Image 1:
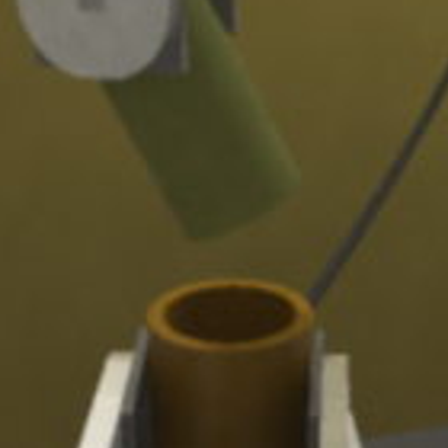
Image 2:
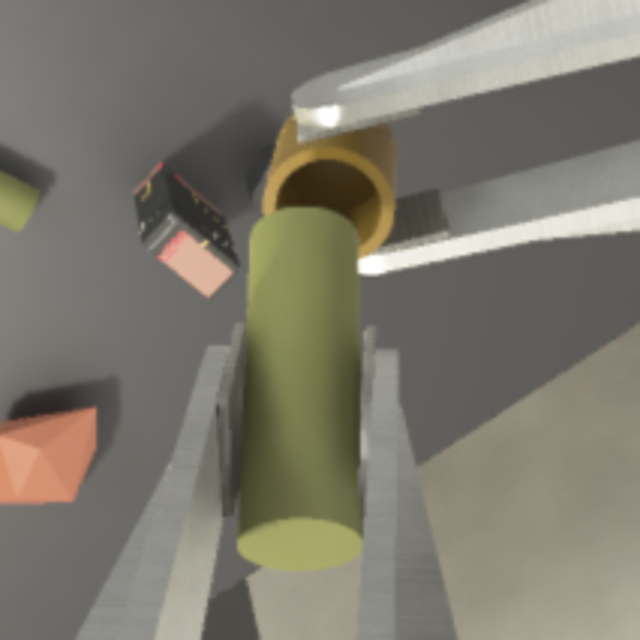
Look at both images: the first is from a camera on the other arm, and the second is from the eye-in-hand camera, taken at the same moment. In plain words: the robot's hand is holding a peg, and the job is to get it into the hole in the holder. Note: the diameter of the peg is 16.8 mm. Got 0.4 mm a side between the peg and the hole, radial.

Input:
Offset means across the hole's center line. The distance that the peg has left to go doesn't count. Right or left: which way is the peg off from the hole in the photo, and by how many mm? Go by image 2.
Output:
Left, 3.0 mm
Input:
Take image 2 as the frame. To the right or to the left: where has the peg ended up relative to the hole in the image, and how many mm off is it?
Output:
To the left, 3.0 mm
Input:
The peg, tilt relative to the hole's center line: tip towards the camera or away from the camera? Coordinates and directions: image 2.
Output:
towards
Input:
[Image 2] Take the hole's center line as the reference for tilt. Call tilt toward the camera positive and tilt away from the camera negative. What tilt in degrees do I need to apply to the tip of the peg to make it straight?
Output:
-26.4°
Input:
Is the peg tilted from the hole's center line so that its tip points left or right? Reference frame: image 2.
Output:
left
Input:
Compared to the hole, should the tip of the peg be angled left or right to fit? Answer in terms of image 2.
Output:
Right.
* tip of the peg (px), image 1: (243, 207)
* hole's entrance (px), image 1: (230, 313)
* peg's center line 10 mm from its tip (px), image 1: (206, 140)
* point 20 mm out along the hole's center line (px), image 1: (227, 170)
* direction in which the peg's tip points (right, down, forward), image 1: [0.44, 0.84, 0.31]
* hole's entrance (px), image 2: (328, 208)
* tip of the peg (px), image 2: (304, 239)
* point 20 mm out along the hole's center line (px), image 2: (320, 263)
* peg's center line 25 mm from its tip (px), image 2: (302, 378)
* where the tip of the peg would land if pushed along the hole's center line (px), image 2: (311, 202)
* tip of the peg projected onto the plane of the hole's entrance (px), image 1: (244, 305)
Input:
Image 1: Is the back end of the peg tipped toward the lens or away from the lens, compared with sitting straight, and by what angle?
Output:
Away from the lens, 6.1°
